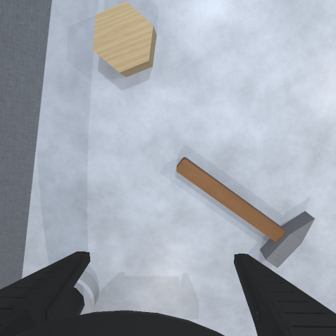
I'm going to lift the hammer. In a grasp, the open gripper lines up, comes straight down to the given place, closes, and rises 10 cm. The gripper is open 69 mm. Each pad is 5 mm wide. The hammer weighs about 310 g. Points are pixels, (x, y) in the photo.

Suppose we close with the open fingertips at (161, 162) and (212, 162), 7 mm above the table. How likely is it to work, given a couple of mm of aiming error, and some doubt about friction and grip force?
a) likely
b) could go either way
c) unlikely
c
